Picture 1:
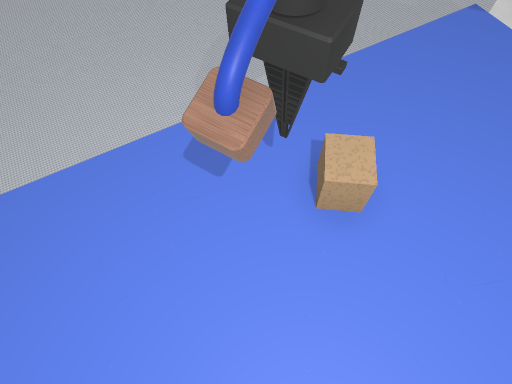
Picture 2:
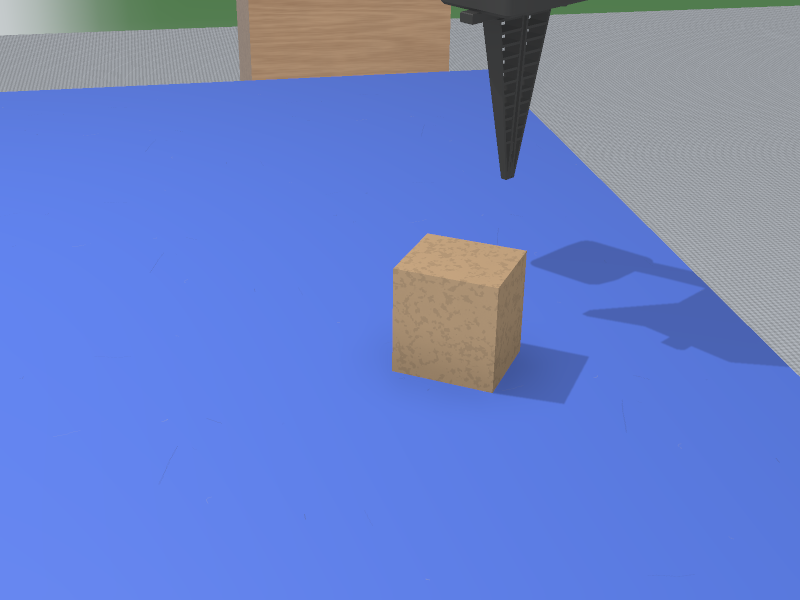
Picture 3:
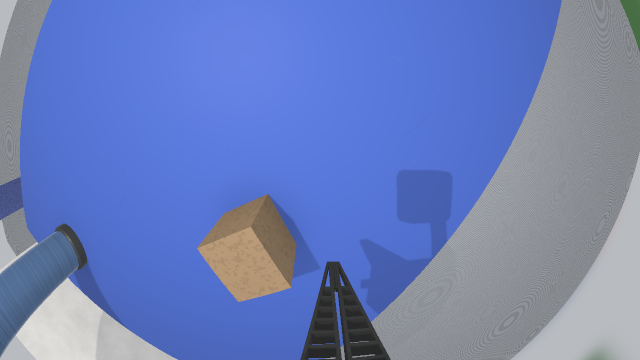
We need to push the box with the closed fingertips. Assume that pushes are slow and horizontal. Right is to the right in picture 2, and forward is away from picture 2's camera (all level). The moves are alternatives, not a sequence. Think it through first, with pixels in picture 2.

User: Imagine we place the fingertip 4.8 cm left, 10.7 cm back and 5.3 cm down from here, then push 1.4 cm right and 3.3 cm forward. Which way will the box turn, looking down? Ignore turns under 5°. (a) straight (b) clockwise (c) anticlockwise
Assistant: Center of mass: [459, 311]
Path: [432, 333] to [453, 306]
Looking along the push, its line passes 0.1 cm left of the center of mass.
That leaves almost no lever to turn it.
Answer: a

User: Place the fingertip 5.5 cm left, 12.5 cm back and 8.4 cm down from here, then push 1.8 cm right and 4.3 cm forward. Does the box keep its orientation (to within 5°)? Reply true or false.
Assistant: Center of mass: [459, 311]
Path: [420, 398] to [448, 360]
The line of the push goes through the center of mass.
That leaves almost no lever to turn it.
Answer: true
